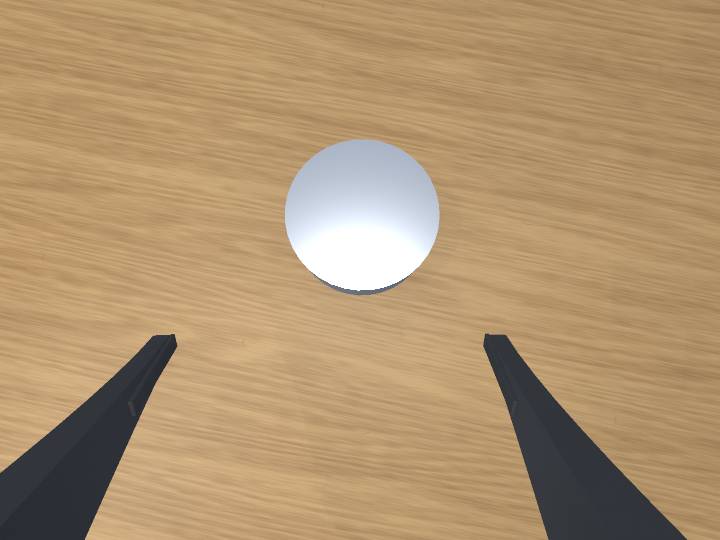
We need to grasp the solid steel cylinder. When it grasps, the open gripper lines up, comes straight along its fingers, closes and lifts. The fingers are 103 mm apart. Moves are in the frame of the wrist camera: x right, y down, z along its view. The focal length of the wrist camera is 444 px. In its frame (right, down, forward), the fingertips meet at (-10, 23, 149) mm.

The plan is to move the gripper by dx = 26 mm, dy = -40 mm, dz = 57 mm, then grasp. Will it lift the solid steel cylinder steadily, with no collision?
Yes.
